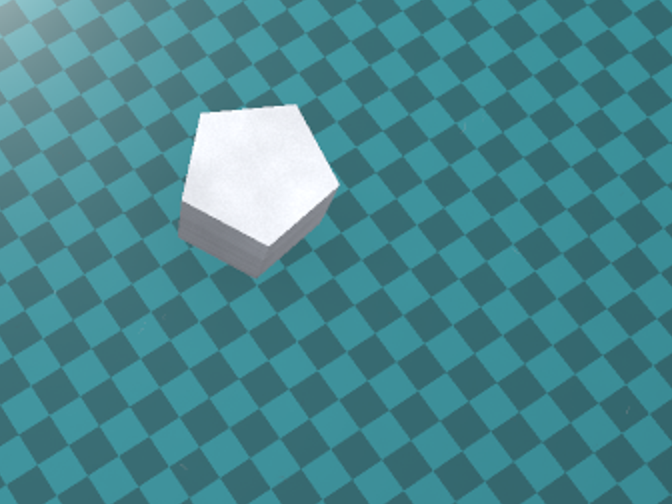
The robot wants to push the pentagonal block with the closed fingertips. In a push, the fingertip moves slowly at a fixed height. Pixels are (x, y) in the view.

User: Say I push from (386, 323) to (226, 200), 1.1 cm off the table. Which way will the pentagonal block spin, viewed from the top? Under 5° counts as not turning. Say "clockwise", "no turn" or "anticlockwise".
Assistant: clockwise
